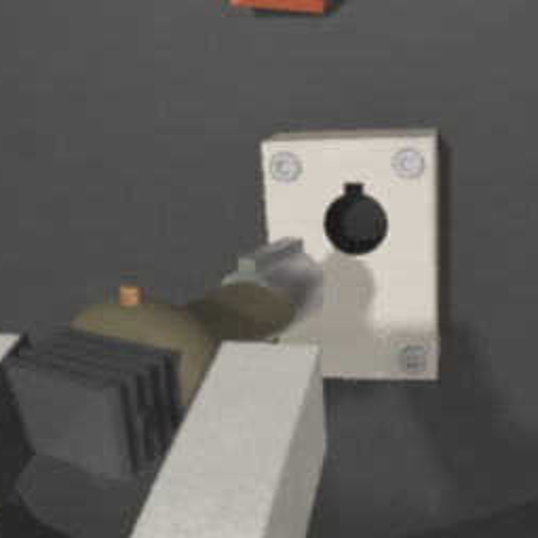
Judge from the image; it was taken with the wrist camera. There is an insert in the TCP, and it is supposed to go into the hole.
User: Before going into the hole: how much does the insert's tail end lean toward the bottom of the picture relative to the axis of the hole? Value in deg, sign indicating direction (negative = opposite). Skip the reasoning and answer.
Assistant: -1

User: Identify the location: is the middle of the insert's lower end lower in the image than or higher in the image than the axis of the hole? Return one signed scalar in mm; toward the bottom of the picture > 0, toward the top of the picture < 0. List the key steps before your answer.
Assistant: Tip at (296, 282), hole at (355, 224)
Gap along the axis ≈ 28.5 mm
Pushed straight in, it lands at (322, 243)
Its miss has a component of 18.9 px toward the bottom of the picture
Scale that way ≈ 4.26 px/mm
Offset = 18.9 / 4.26 = 4.4 mm
Final answer: 4.4

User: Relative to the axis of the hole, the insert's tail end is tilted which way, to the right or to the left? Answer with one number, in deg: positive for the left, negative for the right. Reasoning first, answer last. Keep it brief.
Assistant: Tip at (296, 282)
50 mm back along its center line: (123, 381)
If it were straight, that would be at (223, 395)
The difference has a component of 105.2 px to the left
At about 6.4 px/mm, that's 105.2 / 6.4 = 16.4 mm
Its tail end leans asin(16.4 / 50) = 19° that way, so its tip points to the right
Final answer: 19

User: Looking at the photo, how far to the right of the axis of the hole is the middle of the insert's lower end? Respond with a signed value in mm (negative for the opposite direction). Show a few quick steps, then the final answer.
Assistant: Tip at (296, 282), hole at (355, 224)
Gap along the axis ≈ 28.5 mm
Pushed straight in, it lands at (322, 243)
Its miss has a component of 33.5 px to the left
Scale that way ≈ 4.35 px/mm
Offset = 33.5 / 4.35 = 7.7 mm
Final answer: -7.7
